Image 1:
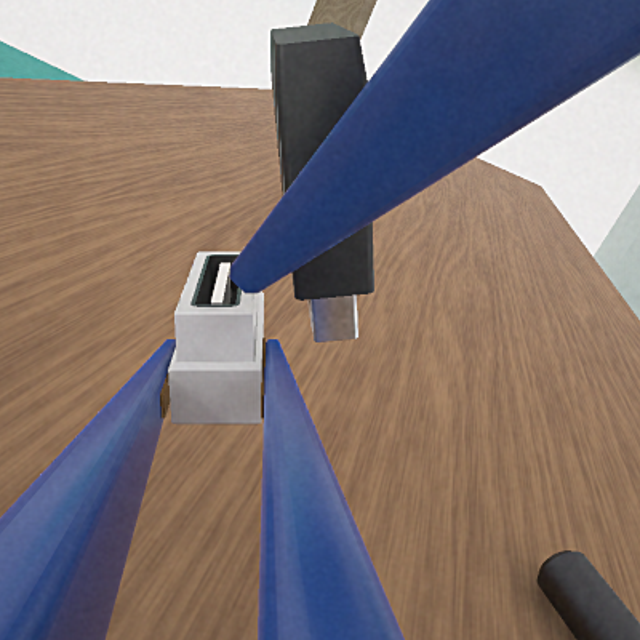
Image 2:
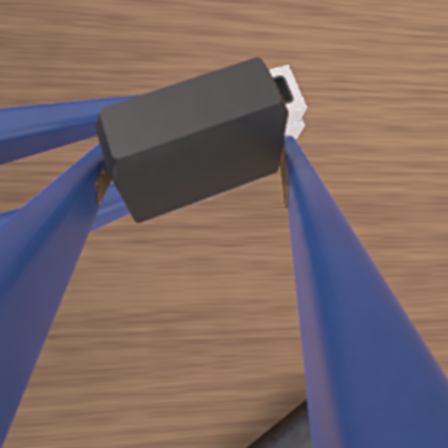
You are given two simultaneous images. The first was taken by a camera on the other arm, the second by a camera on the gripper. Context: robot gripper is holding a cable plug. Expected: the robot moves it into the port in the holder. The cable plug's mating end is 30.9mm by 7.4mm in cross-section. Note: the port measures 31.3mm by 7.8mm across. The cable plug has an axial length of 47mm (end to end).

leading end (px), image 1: [326, 299]
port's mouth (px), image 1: [221, 277]
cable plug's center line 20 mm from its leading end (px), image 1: [319, 196]
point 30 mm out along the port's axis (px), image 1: [216, 133]
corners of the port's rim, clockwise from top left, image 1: [209, 255], [242, 255], [235, 305], [194, 305]
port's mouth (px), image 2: [237, 102]
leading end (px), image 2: [202, 187]
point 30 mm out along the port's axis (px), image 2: [252, 50]
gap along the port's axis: 1.8 mm
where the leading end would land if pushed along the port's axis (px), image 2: [202, 189]
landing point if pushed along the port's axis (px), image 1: [326, 308]

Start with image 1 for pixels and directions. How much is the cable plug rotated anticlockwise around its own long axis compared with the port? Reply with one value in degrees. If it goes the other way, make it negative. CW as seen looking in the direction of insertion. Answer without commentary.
1

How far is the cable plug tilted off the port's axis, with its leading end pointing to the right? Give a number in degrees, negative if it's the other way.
6

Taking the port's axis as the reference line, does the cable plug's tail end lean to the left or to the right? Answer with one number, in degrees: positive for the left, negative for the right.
6

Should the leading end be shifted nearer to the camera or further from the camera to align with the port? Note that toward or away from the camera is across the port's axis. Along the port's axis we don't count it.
further

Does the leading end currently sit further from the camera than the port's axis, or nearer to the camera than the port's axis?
nearer

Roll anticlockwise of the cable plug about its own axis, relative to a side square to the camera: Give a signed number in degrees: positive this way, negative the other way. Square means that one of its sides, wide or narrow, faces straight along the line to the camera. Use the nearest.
4

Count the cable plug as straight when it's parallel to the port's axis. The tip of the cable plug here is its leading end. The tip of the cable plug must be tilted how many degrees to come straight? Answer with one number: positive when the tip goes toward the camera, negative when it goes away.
+5°

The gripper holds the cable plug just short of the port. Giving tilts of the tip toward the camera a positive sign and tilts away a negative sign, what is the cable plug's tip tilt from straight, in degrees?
-5°

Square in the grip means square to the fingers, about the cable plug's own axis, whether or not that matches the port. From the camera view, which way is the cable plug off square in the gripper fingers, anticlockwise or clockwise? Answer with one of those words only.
anticlockwise

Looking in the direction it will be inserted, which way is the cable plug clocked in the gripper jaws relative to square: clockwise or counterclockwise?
Counterclockwise

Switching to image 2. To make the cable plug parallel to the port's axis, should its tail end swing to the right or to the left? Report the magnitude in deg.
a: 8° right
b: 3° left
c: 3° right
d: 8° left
a

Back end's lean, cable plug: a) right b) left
b
